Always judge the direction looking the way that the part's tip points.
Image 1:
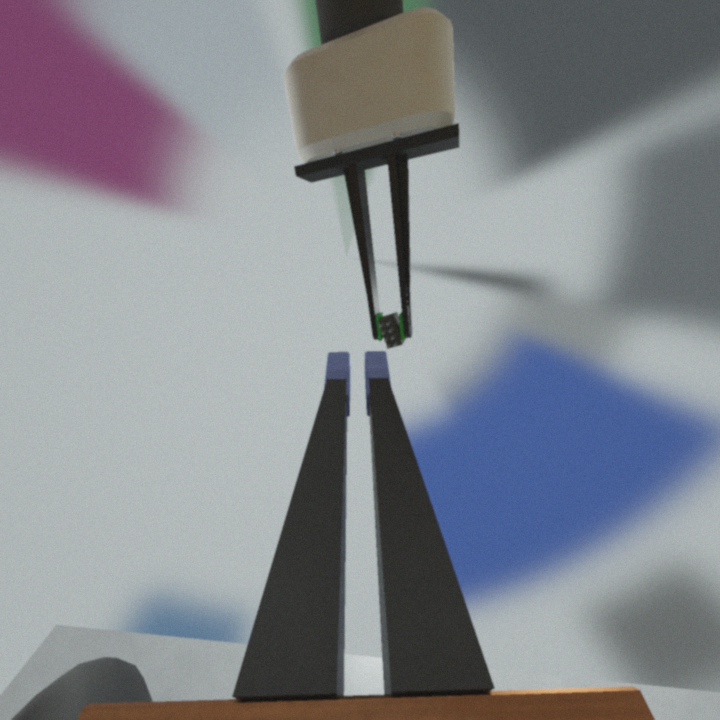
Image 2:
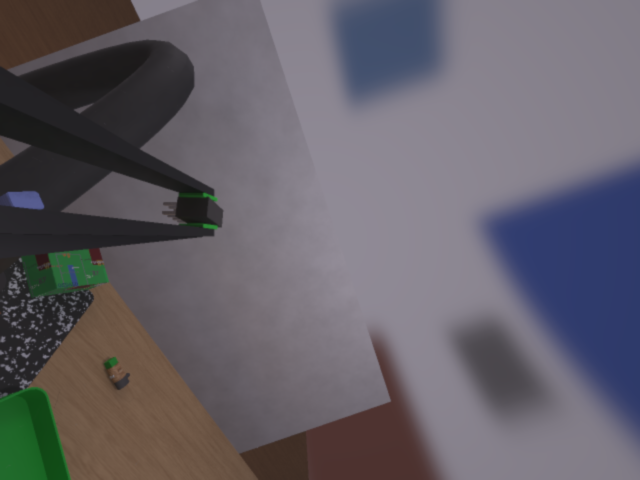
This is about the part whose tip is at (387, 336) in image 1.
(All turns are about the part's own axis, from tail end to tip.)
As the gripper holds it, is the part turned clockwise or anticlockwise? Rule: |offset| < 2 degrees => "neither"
Clockwise
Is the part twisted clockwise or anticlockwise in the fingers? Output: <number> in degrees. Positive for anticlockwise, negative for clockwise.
-13
